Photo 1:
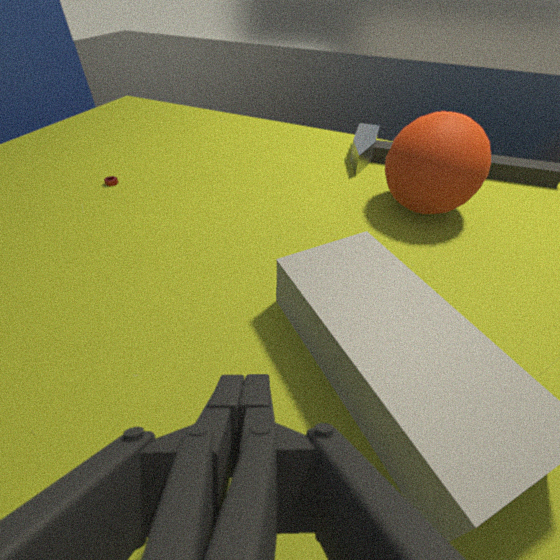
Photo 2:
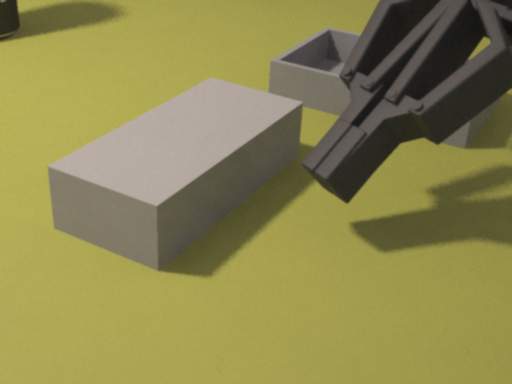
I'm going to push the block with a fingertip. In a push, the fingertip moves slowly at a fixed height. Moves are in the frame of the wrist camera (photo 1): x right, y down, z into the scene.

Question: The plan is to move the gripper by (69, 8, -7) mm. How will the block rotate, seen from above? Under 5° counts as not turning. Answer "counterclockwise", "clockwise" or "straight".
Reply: counterclockwise

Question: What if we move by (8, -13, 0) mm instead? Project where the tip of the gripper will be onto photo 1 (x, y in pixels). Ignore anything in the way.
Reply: (267, 370)

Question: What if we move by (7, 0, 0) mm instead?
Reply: (263, 404)
